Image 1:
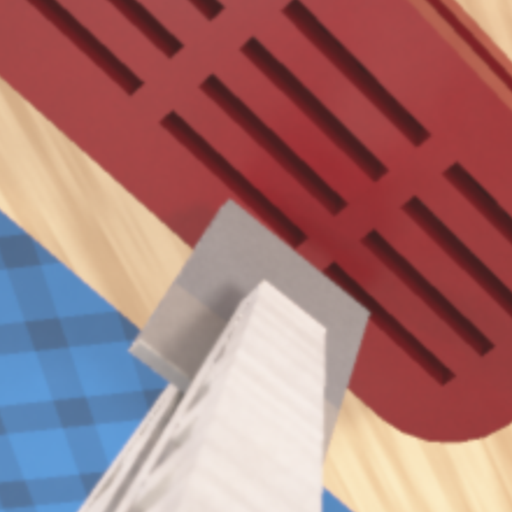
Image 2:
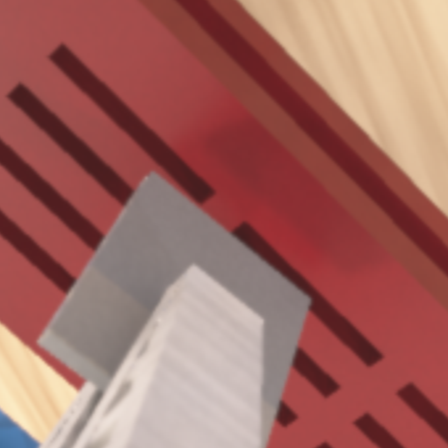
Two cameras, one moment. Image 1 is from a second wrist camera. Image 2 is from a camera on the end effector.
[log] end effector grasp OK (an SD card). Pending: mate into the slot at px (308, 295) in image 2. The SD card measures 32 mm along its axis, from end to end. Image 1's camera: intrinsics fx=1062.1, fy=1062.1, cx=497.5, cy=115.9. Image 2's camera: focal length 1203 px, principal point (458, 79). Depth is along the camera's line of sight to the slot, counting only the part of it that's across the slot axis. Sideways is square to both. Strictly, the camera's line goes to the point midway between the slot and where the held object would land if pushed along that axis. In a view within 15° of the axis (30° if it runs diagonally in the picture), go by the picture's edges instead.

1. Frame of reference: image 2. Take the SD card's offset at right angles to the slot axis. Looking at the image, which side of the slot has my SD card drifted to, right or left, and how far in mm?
Left, 11.4 mm
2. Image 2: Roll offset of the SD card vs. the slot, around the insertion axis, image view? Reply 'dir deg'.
ccw 5
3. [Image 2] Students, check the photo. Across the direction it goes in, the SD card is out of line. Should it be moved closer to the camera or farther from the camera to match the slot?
Farther
